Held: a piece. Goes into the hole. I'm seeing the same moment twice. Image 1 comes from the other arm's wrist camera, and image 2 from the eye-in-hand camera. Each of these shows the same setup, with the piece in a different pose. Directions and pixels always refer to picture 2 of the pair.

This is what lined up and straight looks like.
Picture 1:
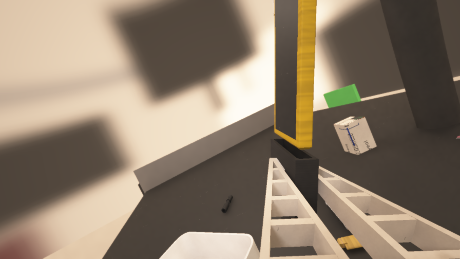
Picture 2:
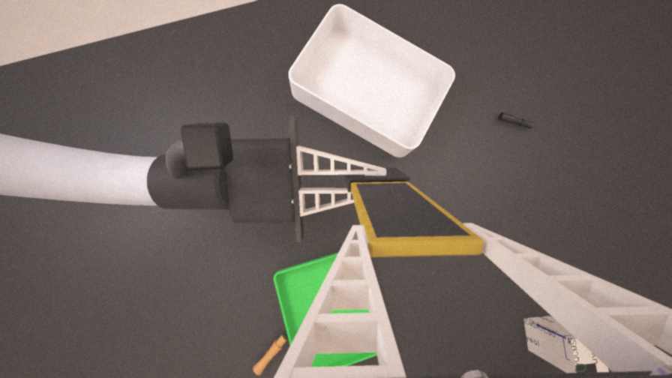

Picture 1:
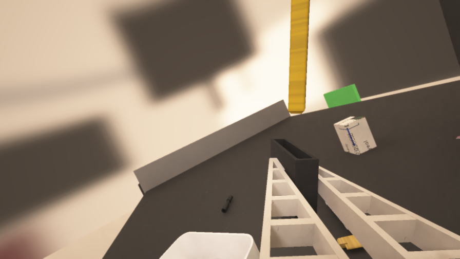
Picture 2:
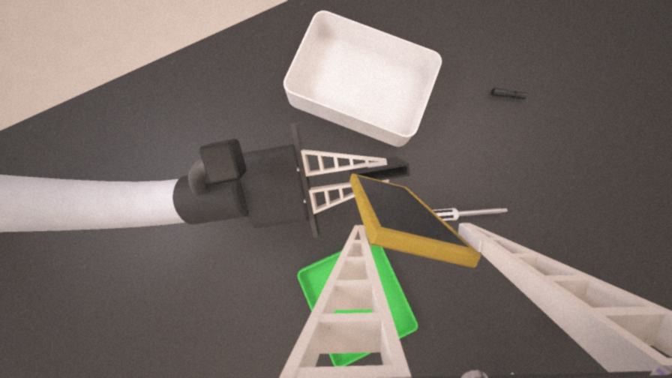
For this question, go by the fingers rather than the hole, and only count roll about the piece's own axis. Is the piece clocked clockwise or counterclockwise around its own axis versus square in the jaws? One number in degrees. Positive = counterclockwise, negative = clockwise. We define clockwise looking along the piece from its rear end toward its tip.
-16
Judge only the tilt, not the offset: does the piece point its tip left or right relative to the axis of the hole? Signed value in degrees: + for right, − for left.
-1
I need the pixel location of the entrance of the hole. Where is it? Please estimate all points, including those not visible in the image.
[381, 174]
